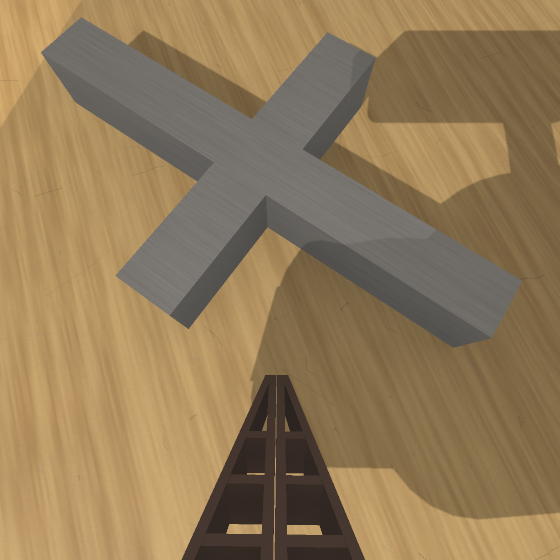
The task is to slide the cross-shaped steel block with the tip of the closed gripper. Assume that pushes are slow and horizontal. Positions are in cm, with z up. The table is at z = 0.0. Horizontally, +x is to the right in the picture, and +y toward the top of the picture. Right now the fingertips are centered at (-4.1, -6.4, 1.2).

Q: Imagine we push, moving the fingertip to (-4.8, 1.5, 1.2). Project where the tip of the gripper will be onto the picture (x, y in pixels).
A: (254, 128)

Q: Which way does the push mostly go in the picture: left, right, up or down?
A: up

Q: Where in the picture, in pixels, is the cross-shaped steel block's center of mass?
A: (260, 176)

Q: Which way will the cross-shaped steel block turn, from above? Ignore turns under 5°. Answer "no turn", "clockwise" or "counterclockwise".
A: no turn

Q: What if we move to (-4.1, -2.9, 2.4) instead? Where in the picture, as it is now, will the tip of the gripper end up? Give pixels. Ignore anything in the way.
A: (276, 246)

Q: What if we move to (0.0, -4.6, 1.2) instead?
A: (425, 319)
